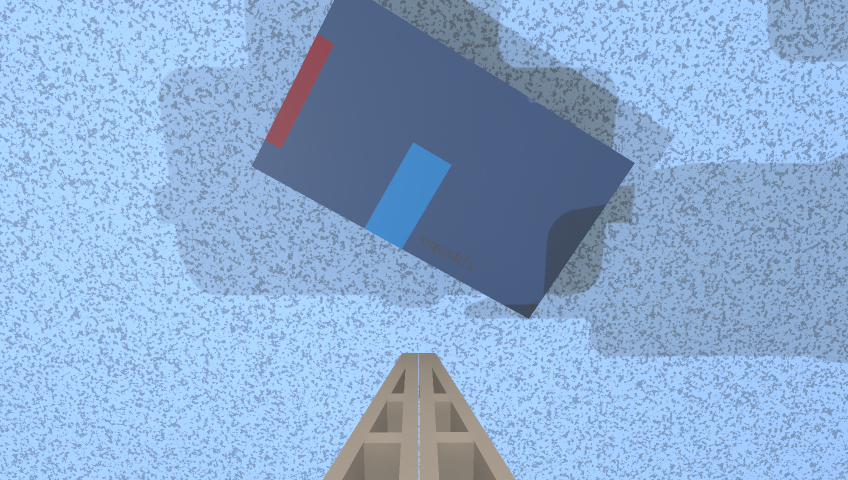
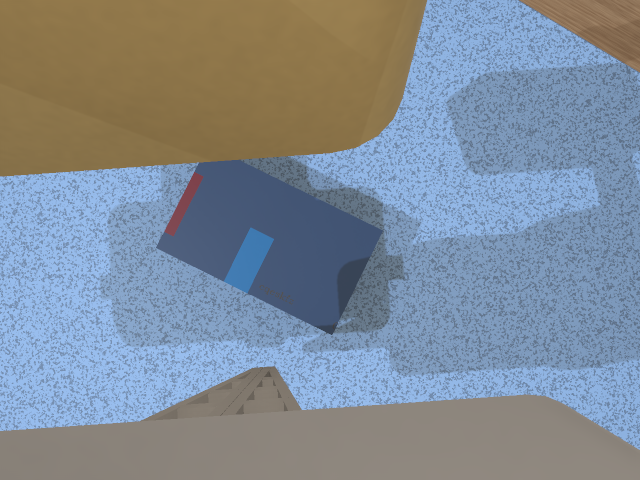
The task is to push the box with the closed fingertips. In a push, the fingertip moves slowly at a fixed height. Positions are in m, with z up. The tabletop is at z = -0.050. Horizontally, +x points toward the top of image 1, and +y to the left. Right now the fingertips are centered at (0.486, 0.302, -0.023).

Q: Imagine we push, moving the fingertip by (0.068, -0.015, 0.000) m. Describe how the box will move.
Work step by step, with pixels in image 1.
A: The push goes from (418, 359) to (478, 114).
In image 1, it goes mostly up.
The center of mass is at (441, 157). Projected to the push's height, it's at (443, 162).
The push's line passes right of the center of mass.
Pushing up, right of the center of mass, turns it counterclockwise.
Answer: It slides, and turns counterclockwise by about 35° (seen from above).
